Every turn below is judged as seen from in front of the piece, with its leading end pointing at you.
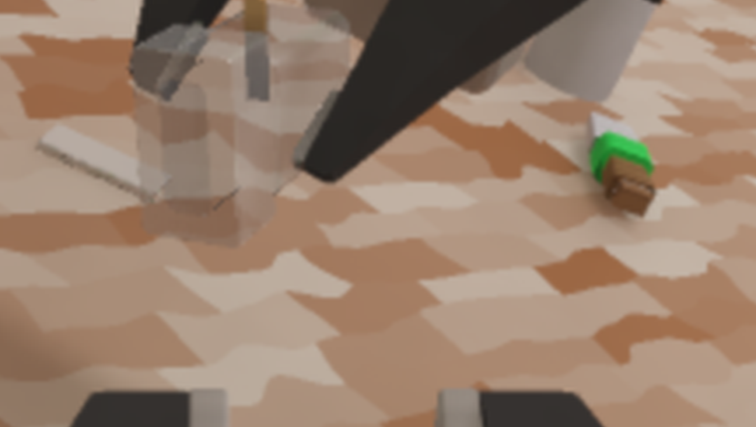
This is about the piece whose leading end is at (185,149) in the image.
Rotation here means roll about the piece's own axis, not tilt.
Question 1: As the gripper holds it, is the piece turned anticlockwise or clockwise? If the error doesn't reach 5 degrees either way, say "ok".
Anticlockwise
